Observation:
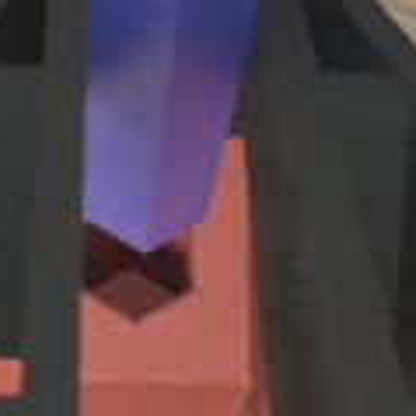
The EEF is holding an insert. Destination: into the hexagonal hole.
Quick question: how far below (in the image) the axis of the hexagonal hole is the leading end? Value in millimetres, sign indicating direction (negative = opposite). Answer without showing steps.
0
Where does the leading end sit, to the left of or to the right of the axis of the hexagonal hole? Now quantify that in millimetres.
0 mm
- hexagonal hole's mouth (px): [138, 253]
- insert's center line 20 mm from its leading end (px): [155, 101]
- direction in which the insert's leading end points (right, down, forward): [-0.01, 0.44, 0.90]
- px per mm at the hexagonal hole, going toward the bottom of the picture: 12.4
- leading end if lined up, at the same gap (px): [146, 183]
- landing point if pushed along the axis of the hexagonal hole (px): [137, 253]
